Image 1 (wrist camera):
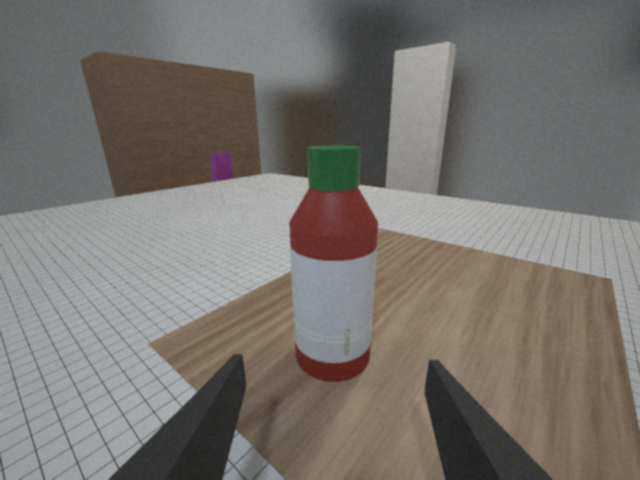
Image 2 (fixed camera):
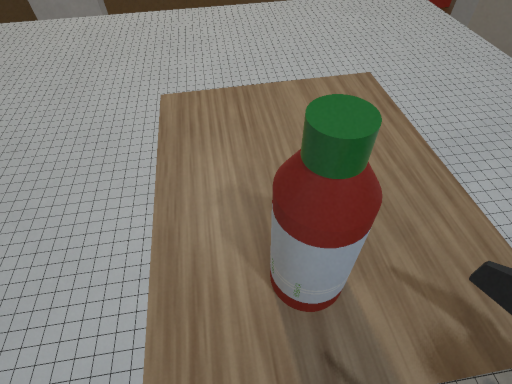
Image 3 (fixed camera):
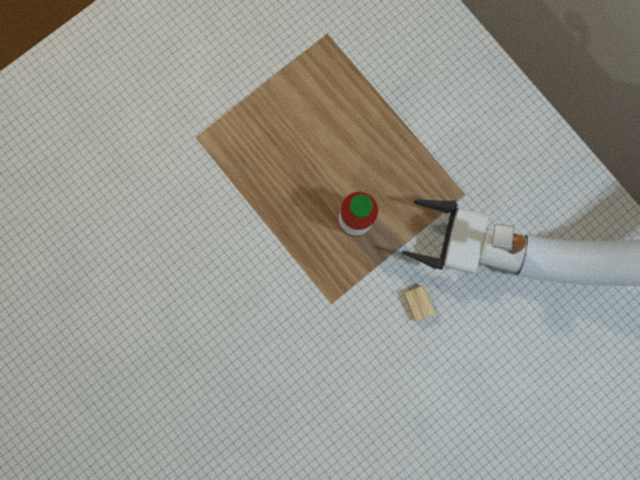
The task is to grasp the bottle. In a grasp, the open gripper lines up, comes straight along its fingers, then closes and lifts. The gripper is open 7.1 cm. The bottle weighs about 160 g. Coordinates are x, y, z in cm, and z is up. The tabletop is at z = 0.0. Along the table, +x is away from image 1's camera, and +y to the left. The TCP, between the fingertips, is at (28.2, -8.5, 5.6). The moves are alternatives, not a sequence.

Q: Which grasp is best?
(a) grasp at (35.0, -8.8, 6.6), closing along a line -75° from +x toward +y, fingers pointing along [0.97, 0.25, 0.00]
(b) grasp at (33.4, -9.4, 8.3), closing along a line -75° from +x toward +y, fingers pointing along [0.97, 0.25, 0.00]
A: (a)

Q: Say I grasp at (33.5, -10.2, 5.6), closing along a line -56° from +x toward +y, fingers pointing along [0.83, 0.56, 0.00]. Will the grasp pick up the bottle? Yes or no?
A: No

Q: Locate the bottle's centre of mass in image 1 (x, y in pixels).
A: (333, 278)

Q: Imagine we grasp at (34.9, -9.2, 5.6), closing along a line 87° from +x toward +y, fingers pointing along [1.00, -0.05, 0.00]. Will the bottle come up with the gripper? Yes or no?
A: Yes

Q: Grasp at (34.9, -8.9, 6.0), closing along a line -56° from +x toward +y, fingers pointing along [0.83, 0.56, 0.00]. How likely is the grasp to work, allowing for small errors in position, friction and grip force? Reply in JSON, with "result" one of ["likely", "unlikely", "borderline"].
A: {"result": "likely"}

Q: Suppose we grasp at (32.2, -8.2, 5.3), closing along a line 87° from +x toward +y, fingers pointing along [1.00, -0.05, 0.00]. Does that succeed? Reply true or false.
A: false

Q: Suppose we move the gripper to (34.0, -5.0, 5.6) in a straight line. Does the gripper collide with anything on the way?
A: Yes

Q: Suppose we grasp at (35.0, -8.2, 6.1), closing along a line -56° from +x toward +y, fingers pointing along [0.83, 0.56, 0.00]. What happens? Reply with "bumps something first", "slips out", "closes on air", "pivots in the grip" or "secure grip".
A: secure grip

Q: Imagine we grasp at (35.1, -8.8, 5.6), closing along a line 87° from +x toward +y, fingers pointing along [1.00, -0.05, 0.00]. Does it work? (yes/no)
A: yes

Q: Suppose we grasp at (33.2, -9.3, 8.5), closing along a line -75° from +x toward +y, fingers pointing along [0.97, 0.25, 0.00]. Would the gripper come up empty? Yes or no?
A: Yes

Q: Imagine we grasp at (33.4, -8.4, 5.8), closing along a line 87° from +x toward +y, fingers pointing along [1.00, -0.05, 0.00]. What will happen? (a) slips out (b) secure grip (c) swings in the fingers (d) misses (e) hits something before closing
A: a

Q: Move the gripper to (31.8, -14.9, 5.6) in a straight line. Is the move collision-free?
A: Yes.

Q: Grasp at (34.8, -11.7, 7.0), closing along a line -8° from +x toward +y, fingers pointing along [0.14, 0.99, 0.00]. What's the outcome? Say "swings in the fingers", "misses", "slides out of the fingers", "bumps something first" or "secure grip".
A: misses

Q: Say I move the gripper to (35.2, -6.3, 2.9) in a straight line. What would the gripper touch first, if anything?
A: The bottle

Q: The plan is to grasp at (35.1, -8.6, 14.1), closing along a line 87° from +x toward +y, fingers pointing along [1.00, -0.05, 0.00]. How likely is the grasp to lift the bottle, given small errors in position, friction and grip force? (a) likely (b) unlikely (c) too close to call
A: c
